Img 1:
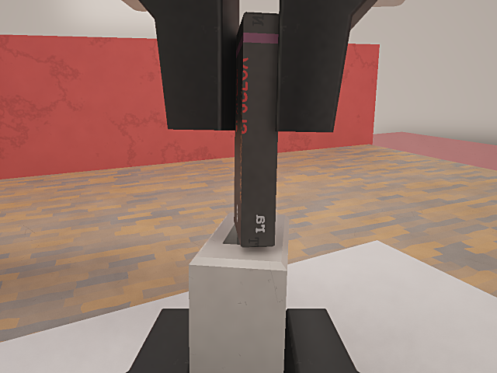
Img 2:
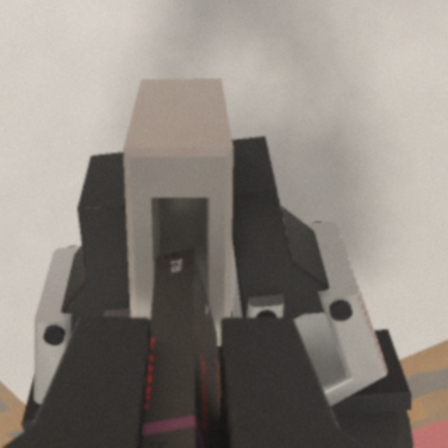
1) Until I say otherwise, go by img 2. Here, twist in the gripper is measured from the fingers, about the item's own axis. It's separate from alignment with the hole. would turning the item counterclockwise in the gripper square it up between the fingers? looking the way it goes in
no
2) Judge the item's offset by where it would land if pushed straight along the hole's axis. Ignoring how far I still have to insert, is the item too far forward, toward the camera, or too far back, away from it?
It's too far back.
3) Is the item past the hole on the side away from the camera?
Yes
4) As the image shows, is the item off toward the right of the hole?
Yes
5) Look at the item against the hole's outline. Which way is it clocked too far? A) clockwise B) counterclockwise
B
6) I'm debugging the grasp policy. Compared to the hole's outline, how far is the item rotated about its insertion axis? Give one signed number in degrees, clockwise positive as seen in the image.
-13.2°
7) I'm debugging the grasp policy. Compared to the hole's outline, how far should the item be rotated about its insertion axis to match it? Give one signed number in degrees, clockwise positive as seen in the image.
13.2°
